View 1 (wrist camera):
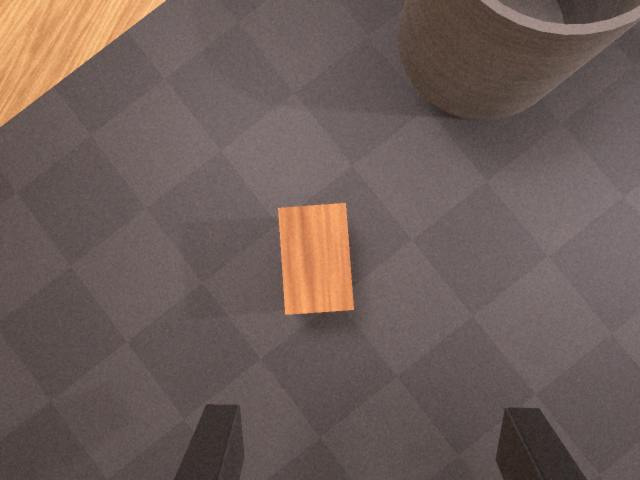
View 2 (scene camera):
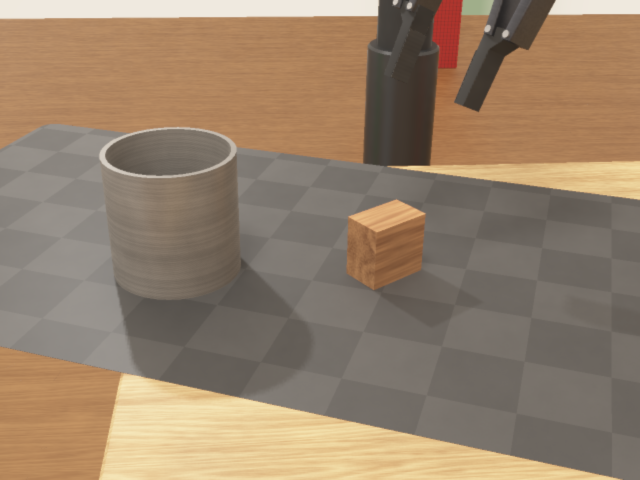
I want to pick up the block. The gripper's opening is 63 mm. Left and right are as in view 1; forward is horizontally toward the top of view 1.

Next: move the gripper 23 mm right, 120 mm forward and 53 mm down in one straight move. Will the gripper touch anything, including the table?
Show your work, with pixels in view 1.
Path of the gripper's tip: [370, 432] to [416, 54]
Height above the table: 116 mm to 63 mm
After 122 mm, a finger hits the mug at [526, 50].
Answer: Yes

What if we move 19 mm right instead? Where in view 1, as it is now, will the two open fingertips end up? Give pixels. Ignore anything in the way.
[318, 431] and [578, 434]

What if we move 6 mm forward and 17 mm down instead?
[254, 388] and [476, 390]
